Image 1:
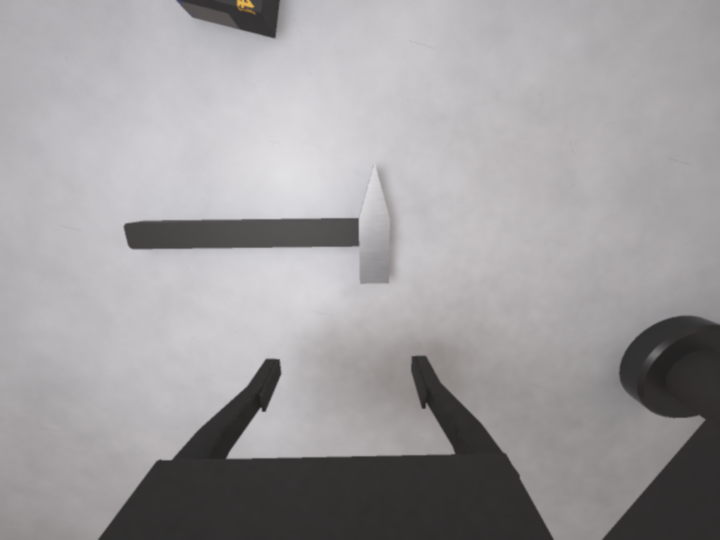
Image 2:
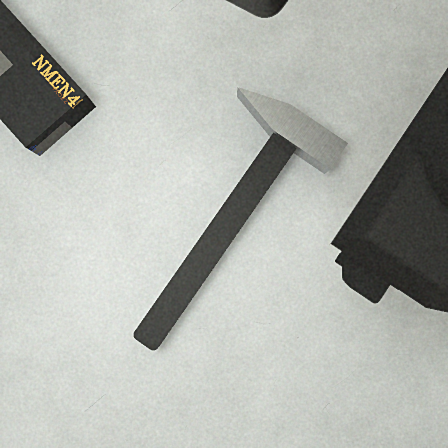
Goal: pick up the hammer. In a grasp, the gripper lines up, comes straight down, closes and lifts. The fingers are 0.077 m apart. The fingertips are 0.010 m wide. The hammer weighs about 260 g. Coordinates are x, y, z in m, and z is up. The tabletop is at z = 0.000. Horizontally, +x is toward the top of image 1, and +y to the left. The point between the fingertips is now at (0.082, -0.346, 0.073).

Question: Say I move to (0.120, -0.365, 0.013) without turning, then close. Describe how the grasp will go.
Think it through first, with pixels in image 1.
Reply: Open fingertips: (323, 275) and (424, 273)
Their height above the table: 0.013 m
Way in: clear.
The fingers overlap it by 0.008 m from their tips.
Width at the pads: 0.021 m
Once gripped, the pads press on it head-on.
Weight: about 260 g
Center of mass: (358, 235), 0.033 m horizontally from the middle of where it's gripped
The pads can hold that.
Answer: It's held firmly, and lifts cleanly.

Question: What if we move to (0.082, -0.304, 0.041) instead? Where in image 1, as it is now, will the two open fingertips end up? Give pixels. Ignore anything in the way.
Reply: (232, 339) and (343, 336)

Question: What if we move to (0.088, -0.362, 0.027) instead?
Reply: (318, 321) and (422, 319)
